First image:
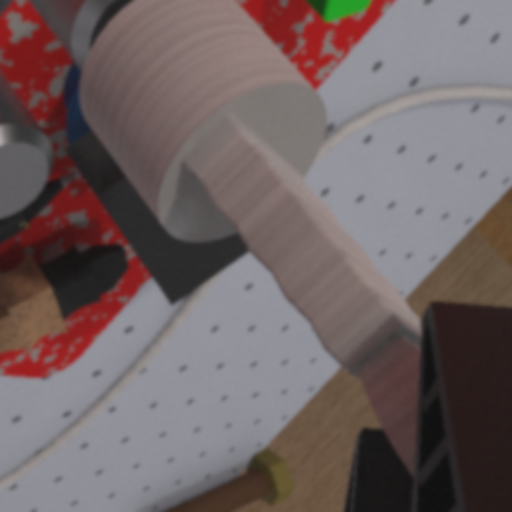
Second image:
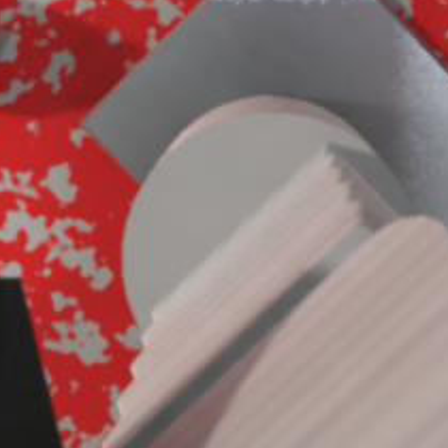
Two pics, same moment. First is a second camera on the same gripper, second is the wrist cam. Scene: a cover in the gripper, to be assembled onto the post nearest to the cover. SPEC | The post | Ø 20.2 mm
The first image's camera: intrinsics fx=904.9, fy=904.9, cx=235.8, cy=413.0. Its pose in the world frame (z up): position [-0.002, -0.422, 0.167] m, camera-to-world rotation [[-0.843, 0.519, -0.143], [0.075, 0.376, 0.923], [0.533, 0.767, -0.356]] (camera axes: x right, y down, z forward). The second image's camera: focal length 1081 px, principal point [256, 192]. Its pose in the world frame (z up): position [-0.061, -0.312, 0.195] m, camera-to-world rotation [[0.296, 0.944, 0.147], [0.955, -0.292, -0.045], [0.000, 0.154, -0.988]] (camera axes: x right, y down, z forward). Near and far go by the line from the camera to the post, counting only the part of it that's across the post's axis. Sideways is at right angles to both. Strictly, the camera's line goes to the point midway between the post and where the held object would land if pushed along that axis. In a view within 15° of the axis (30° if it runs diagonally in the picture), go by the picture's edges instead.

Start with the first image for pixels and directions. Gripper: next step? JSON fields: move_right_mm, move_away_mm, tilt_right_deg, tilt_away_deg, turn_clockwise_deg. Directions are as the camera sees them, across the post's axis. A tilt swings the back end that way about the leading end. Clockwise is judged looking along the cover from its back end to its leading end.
{"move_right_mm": -0.1, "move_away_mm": 0.0, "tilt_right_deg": 0, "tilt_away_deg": 0, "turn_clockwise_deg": 0}
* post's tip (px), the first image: [136, 34]
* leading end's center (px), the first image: [162, 66]
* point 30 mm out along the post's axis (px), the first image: [241, 166]
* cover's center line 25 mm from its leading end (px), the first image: [252, 178]
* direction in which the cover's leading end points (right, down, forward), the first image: [-0.53, -0.76, 0.36]
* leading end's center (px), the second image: [269, 218]
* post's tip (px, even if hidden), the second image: [268, 207]
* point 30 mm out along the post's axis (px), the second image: [272, 261]
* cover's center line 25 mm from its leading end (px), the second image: [271, 266]
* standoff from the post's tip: 7.7 mm
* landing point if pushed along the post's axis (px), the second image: [268, 207]
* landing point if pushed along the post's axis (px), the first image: [137, 34]
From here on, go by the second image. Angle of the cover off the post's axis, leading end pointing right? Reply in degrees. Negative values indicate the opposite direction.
0
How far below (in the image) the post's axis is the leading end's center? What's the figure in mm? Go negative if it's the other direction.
-0.1
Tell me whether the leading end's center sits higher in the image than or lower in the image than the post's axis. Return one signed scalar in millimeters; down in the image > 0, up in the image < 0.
-0.1
